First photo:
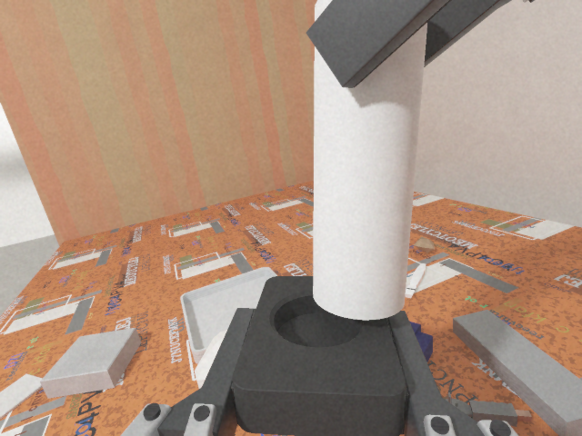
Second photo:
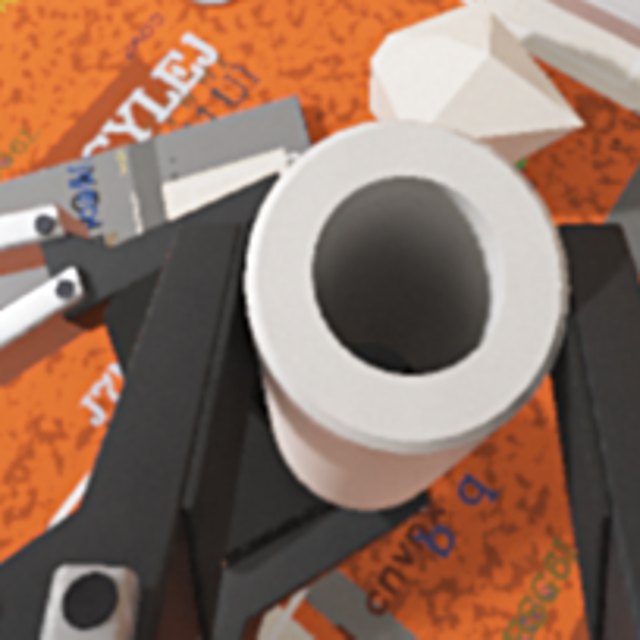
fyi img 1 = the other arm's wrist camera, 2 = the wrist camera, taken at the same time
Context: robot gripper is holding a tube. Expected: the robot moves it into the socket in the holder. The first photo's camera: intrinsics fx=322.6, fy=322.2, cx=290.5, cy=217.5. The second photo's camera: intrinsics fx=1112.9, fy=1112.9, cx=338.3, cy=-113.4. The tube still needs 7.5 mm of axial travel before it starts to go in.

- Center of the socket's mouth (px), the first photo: (317, 314)
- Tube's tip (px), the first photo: (357, 295)
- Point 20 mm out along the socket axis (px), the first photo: (316, 269)
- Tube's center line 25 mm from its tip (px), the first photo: (360, 235)
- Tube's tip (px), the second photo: (366, 401)
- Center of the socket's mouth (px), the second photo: (321, 334)
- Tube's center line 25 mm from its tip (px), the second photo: (372, 381)
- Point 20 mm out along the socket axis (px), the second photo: (316, 313)
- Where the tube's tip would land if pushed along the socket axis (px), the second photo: (366, 407)
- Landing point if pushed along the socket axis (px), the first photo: (357, 312)
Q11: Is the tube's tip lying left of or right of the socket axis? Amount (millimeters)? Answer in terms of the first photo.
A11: Right, 16 mm
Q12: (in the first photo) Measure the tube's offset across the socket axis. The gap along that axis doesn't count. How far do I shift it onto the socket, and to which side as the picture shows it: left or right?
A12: 16 mm to the left
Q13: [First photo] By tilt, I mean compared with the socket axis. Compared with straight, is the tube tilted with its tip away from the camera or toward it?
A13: It's tilted with its tip toward the camera.
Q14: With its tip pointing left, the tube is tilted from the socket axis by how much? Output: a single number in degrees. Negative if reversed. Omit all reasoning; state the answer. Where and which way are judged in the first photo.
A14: 1.5
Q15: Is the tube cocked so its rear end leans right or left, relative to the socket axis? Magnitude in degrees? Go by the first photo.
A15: Right, 1.5°
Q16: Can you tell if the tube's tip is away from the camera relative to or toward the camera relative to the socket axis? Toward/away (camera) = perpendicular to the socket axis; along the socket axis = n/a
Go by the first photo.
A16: Away
